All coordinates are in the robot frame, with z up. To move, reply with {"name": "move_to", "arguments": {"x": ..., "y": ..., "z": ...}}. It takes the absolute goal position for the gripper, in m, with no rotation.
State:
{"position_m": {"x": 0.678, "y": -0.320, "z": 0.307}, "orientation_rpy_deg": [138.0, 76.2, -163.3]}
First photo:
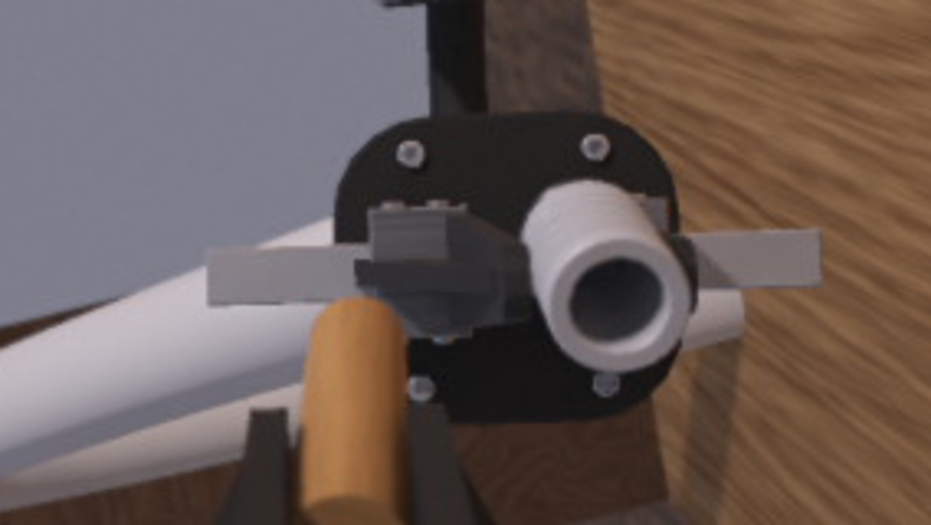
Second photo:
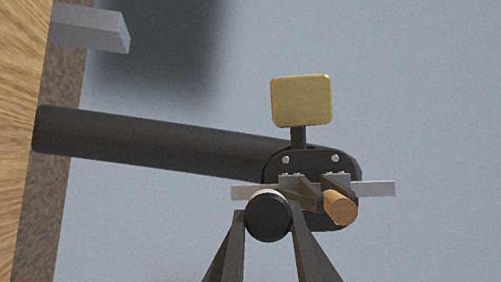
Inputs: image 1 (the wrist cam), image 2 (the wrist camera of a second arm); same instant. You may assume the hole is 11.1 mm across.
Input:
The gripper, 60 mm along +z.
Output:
{"name": "move_to", "arguments": {"x": 0.678, "y": -0.320, "z": 0.367}}
